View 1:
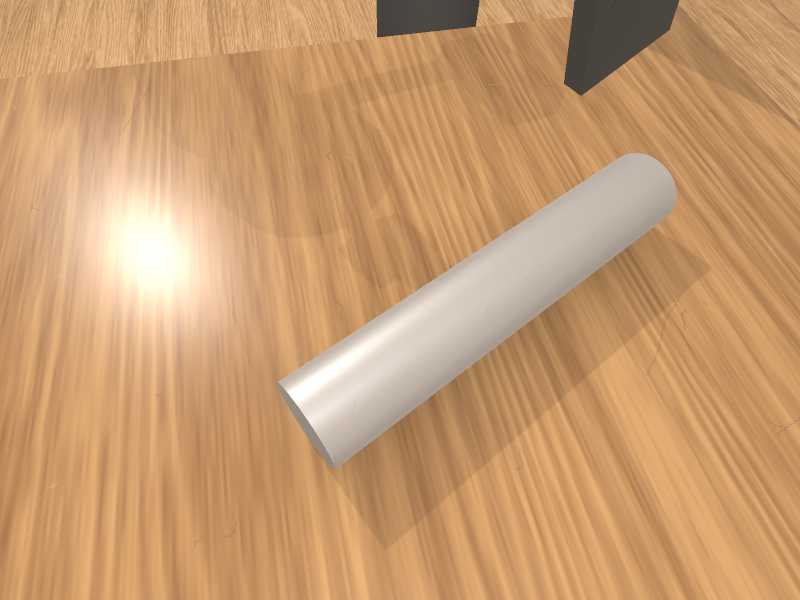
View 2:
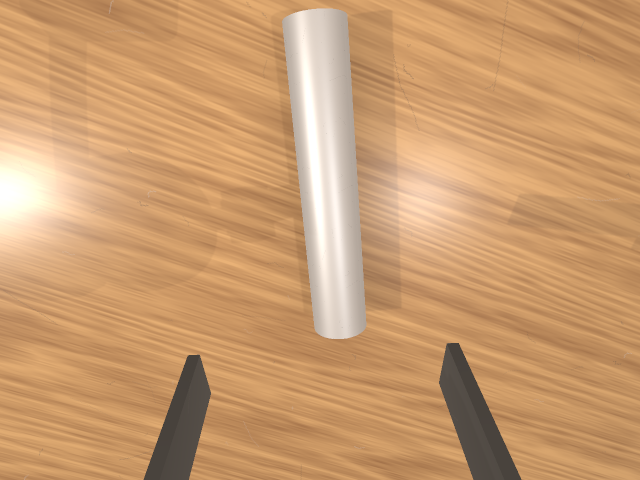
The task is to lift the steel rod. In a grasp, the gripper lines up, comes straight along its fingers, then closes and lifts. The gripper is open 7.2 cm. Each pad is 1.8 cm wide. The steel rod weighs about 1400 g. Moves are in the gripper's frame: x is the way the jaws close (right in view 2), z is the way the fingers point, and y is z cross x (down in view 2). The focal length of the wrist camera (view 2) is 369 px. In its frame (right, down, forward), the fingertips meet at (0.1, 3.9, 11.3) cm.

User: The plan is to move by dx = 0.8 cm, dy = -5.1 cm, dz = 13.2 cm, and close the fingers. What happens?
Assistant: It slips out of the fingers as they lift.

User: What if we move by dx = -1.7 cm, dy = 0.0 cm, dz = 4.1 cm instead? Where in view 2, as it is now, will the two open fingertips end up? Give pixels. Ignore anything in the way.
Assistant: (188, 290) and (368, 282)

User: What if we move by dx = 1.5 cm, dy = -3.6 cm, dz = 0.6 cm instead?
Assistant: (239, 264) and (507, 252)

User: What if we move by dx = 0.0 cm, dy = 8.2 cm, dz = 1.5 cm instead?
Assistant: (249, 465) and (407, 458)

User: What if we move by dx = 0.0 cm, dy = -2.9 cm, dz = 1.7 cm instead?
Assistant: (201, 264) and (437, 253)

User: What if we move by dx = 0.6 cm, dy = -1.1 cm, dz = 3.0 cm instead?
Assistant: (235, 283) and (435, 274)

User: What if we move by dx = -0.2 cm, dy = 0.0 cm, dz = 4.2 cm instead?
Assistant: (227, 286) and (405, 278)

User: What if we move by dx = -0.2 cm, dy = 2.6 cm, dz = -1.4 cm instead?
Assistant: (204, 465) and (436, 454)

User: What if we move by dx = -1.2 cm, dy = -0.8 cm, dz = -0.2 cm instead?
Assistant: (159, 361) and (407, 349)
